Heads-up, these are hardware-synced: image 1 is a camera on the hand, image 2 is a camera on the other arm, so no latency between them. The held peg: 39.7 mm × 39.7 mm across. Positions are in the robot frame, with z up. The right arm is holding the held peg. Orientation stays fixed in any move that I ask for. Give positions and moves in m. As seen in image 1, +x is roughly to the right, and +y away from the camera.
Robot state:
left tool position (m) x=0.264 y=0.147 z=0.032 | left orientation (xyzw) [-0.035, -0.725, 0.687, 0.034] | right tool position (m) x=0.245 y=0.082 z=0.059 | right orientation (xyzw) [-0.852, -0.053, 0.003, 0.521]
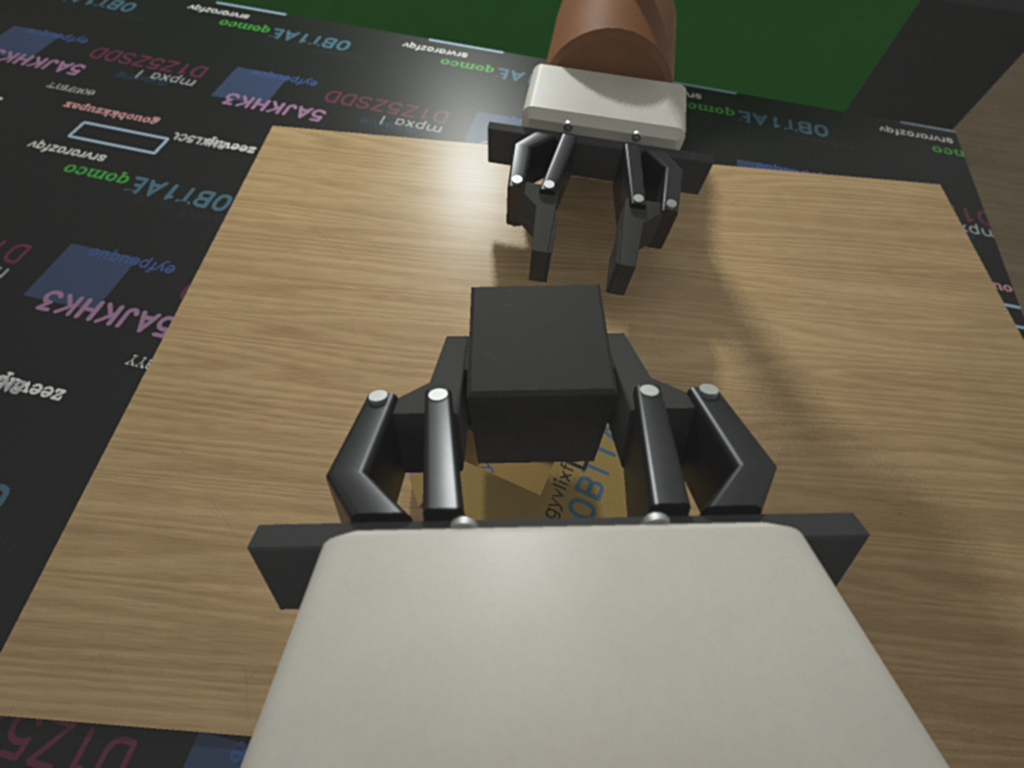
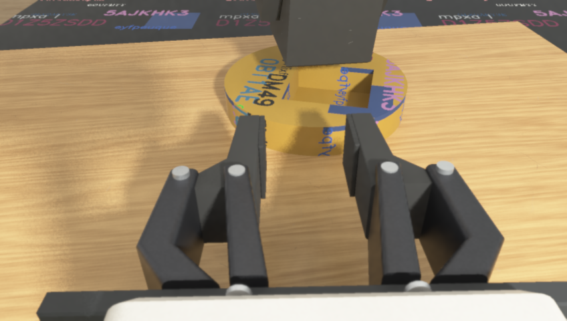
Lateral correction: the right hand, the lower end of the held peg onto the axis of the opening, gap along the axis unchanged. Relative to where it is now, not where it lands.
x=-0.007 y=0.002 z=0.000

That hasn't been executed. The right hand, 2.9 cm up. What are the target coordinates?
x=0.245 y=0.082 z=0.088
